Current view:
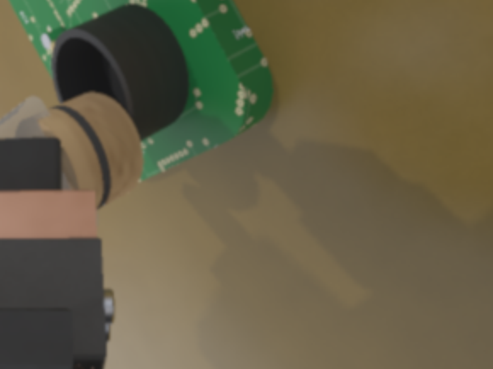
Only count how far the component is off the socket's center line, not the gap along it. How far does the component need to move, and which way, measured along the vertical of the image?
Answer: 11.6 mm toward the top
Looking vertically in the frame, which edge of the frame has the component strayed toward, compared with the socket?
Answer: The bottom edge
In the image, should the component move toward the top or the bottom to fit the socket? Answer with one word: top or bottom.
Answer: top
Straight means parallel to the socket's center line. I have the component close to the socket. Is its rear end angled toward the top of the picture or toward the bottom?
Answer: Top
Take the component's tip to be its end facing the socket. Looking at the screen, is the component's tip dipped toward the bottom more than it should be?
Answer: Yes
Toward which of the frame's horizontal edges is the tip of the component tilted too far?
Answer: Toward the bottom edge
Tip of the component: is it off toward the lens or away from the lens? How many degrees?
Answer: Away from the lens, 4°
